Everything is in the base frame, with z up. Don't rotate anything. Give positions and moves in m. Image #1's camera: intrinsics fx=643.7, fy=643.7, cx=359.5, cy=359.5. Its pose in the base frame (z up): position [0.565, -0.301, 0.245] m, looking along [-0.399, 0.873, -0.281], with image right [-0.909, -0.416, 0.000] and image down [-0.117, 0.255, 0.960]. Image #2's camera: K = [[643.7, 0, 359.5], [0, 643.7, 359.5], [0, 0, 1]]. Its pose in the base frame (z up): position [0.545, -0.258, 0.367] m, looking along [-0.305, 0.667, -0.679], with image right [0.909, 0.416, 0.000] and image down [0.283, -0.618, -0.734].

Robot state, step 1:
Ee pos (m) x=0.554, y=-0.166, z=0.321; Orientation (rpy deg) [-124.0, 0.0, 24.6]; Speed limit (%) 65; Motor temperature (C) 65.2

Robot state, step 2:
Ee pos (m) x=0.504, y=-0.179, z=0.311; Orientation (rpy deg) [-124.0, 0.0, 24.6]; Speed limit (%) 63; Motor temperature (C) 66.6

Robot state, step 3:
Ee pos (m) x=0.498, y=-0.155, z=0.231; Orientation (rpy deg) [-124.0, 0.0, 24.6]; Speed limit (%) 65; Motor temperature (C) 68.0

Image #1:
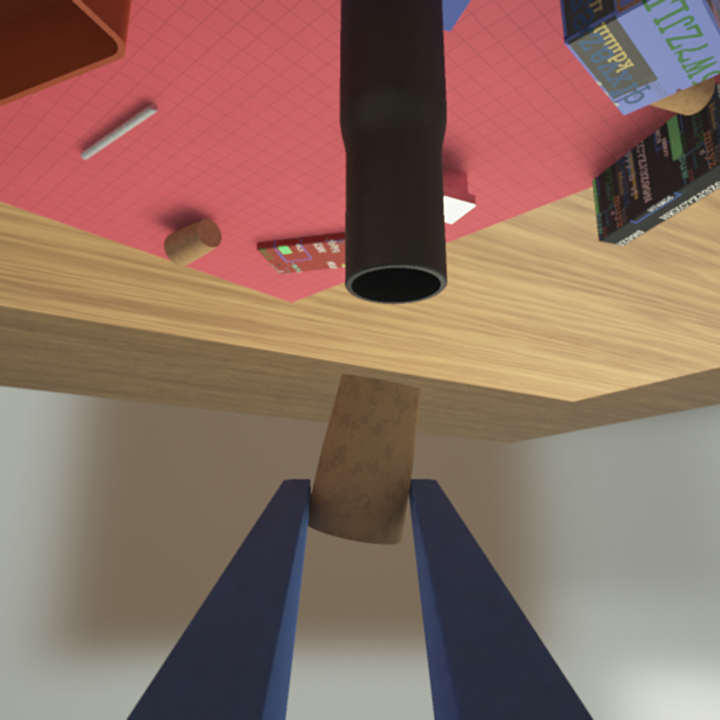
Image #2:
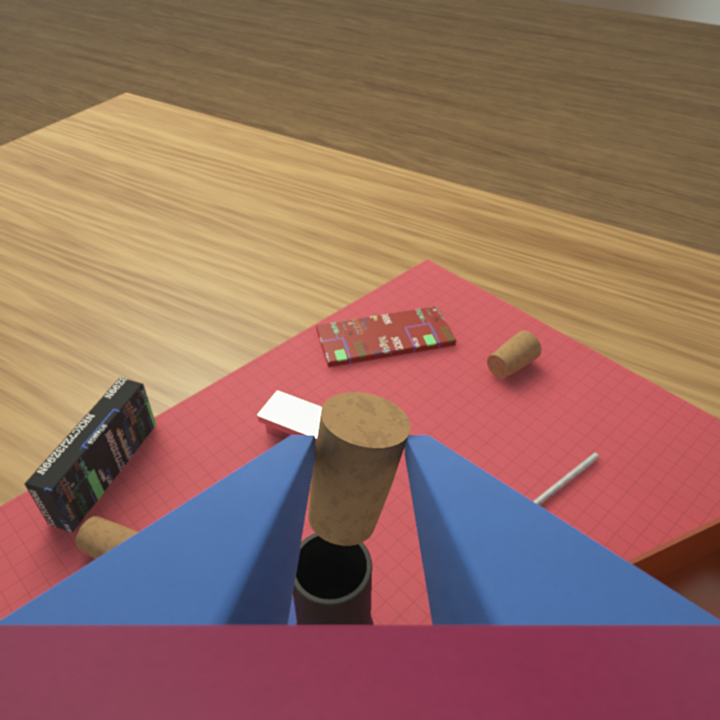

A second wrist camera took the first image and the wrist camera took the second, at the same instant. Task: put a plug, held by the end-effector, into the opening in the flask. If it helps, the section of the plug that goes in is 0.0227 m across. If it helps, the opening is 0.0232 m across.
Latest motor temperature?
68.0 C
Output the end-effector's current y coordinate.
-0.155 m
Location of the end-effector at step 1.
x=0.554, y=-0.166, z=0.321
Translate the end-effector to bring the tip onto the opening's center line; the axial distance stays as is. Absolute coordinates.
x=0.494, y=-0.157, z=0.231
